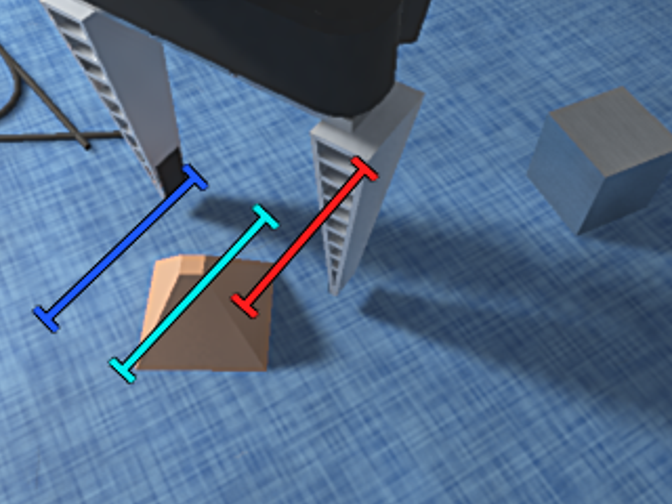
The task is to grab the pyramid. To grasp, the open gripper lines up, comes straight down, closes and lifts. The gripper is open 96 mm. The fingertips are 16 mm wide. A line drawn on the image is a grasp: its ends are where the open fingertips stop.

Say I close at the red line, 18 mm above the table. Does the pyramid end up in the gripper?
No.
